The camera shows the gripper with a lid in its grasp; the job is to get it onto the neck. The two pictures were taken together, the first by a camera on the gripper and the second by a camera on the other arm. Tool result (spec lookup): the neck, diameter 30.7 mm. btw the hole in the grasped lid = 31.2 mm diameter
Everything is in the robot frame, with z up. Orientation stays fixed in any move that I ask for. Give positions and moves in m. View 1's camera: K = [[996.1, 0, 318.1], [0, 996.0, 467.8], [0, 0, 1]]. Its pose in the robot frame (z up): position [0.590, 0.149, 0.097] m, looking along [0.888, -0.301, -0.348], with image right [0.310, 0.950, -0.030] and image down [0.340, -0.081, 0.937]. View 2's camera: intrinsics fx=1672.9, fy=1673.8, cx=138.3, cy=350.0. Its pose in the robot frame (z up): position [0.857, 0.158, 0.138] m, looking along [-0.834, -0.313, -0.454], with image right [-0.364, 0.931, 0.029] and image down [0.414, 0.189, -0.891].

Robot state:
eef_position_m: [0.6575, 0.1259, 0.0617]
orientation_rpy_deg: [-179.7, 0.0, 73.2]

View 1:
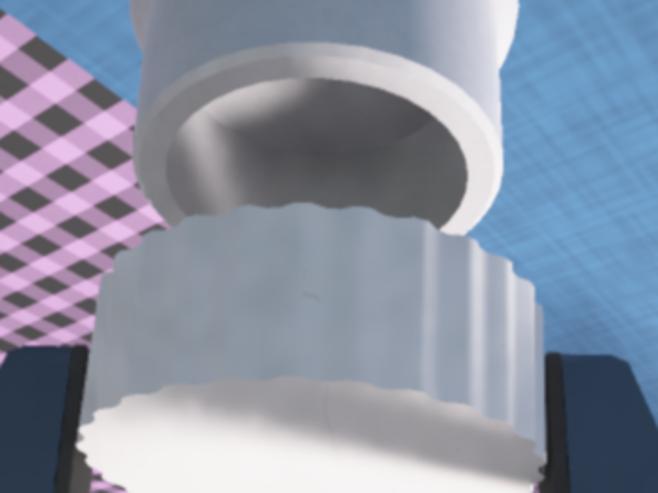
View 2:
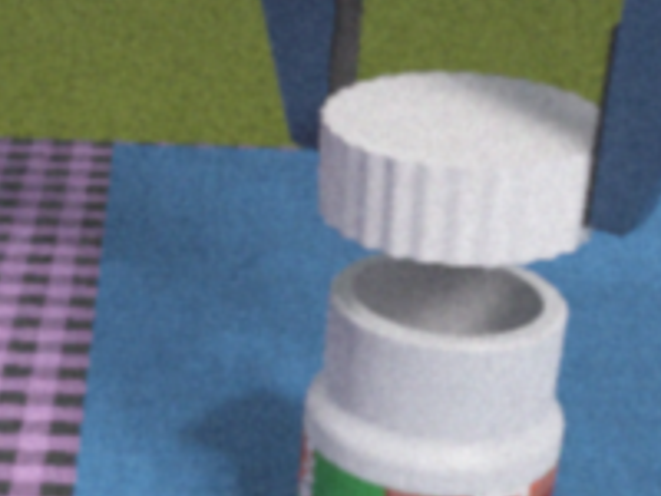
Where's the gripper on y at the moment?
0.1259 m
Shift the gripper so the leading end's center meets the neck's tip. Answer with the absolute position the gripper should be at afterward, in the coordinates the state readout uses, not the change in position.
[0.6560, 0.1258, 0.0490]
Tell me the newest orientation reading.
[-179.7, 0.0, 73.2]
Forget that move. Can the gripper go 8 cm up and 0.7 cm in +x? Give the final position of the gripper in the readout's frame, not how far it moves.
[0.6645, 0.1259, 0.1417]
